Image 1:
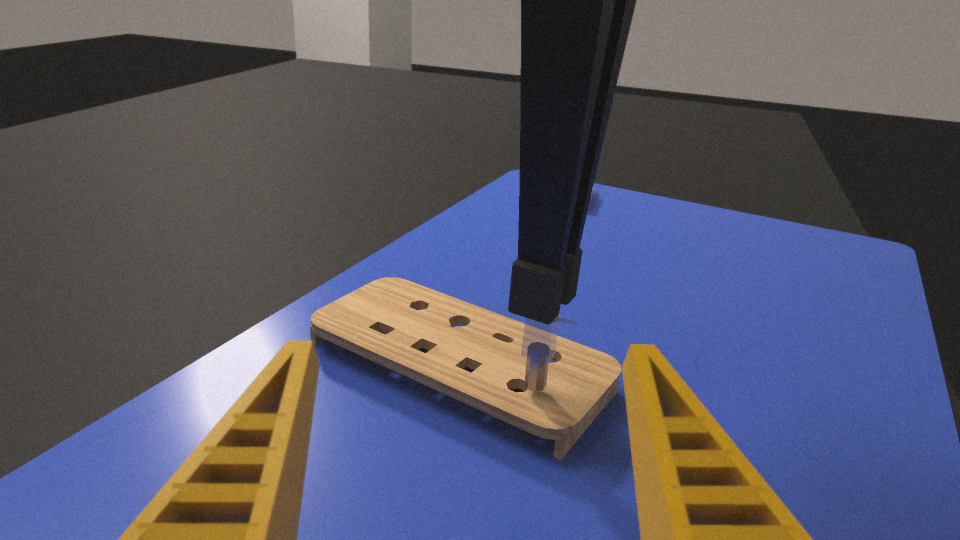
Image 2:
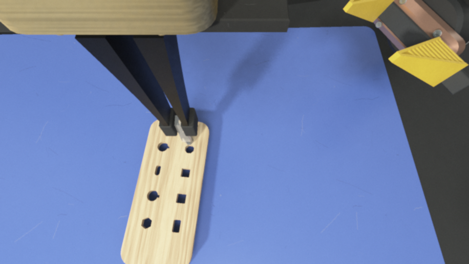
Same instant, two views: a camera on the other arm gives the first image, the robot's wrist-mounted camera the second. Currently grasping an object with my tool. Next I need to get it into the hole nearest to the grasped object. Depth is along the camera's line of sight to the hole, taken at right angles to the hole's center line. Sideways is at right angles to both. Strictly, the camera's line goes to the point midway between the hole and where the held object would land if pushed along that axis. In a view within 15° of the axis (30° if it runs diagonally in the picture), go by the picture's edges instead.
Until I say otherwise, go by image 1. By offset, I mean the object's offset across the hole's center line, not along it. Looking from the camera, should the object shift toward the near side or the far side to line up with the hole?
Far side
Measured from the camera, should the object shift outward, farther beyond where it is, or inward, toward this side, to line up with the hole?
Outward
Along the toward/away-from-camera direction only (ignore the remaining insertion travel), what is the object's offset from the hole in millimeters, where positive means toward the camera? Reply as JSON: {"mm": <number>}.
{"mm": 2.5}
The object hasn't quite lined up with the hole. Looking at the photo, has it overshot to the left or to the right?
It has overshot to the right.
